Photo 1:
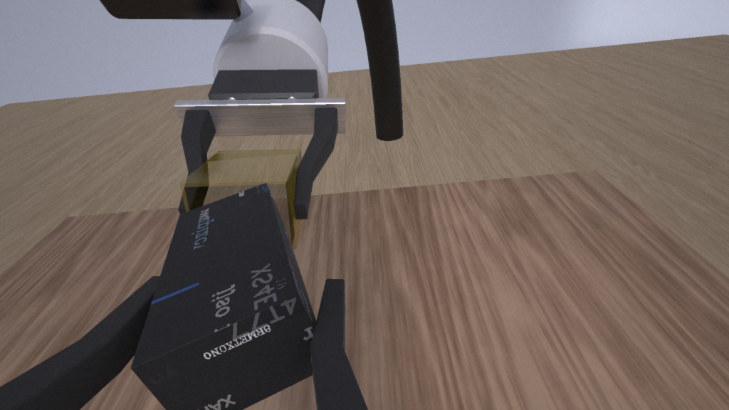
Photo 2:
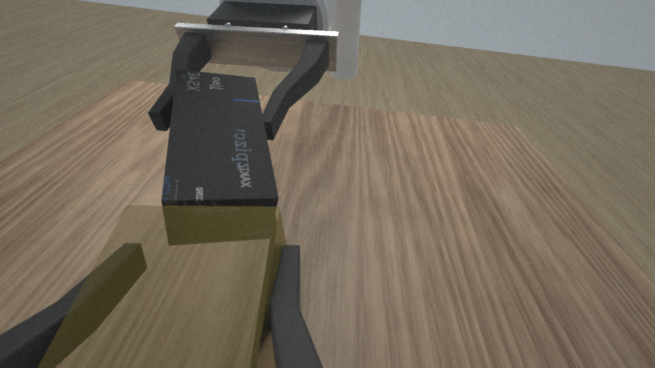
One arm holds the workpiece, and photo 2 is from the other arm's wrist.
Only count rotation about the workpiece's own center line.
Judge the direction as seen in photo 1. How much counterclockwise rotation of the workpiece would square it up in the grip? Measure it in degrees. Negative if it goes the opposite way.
-15

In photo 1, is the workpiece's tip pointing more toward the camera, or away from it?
away

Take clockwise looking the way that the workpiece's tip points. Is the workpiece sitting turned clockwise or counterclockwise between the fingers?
counterclockwise

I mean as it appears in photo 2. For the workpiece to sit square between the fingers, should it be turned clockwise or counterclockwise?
counterclockwise

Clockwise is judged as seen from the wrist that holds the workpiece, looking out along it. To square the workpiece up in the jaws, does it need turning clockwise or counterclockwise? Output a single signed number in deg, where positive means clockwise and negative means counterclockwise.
15
